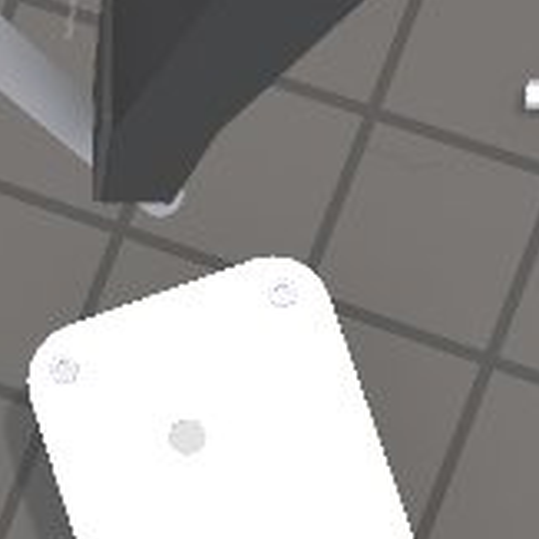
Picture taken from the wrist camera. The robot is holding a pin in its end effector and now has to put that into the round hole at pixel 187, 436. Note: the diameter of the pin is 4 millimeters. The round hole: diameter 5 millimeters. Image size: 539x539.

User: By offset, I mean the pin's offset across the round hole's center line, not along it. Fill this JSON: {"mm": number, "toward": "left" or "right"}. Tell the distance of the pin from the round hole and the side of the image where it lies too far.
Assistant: {"mm": 8, "toward": "right"}
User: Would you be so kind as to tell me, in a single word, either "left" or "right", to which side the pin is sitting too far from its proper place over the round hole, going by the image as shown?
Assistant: right
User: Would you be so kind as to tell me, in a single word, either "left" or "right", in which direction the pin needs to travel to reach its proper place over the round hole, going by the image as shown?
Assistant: left
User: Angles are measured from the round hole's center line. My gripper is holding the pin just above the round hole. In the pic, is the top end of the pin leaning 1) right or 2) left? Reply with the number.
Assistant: 2
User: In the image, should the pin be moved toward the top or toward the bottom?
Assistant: Bottom
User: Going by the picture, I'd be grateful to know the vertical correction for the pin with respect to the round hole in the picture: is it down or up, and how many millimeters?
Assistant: Down, 10 mm
